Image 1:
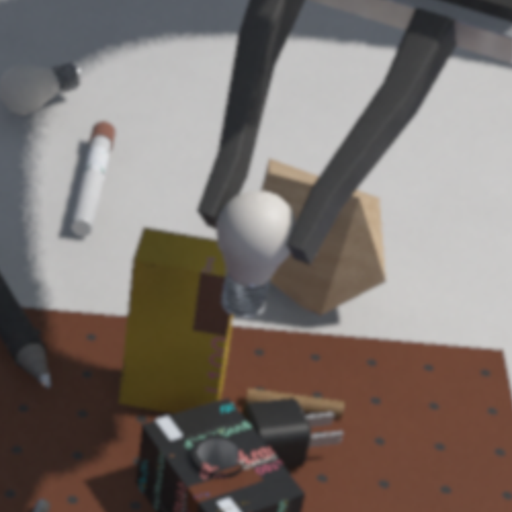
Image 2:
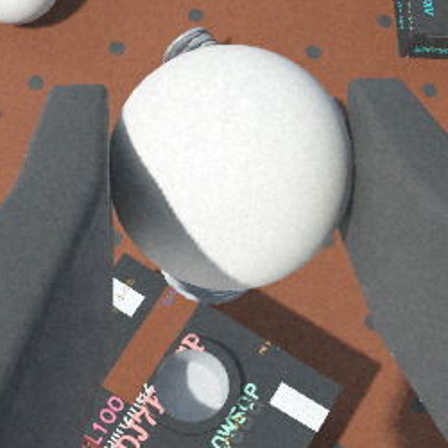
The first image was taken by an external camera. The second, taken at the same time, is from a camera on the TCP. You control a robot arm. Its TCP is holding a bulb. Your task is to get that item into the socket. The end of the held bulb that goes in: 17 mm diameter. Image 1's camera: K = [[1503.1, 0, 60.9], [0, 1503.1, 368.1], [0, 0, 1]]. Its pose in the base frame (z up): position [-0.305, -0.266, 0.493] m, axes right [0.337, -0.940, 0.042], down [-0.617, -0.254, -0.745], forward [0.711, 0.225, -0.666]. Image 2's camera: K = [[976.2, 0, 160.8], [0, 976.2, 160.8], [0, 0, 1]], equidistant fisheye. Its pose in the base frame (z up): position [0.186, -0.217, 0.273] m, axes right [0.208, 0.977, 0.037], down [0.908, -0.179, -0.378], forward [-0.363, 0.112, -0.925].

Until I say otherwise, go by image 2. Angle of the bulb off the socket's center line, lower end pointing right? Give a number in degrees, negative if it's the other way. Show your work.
Lower end at [211, 253]
50 mm back along its center line: [240, 117]
If it were straight, that would be at [250, 118]
The difference has a component of 9.4 px left
At about 9.23 px/mm, that's 9.4 / 9.23 = 1.0 mm
Its tail end leans asin(1.0 / 50) = 1° that way, so its lower end points right
=> 1

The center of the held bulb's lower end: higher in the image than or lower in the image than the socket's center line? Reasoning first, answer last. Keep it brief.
Lower end at [211, 253], socket at [191, 385]
Gap along the axis ≈ 87.9 mm
Pushed straight in, it lands at [179, 358]
Its miss has a component of 26.7 px up in the image
Scale that way ≈ 4.07 px/mm
Offset = 26.7 / 4.07 = 6.6 mm
=> higher

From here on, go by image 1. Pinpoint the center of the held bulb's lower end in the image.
[242, 305]

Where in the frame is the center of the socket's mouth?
[218, 453]

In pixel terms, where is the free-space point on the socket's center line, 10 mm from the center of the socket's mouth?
[221, 436]

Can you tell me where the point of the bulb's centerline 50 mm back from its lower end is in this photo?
[262, 199]

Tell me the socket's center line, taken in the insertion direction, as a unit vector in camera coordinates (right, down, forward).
[-0.04, 0.74, 0.67]

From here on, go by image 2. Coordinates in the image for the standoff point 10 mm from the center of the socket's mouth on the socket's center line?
[194, 378]

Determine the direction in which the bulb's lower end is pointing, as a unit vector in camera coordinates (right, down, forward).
[-0.02, 0.38, 0.92]

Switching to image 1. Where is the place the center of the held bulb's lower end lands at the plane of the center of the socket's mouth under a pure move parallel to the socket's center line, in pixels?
[217, 465]
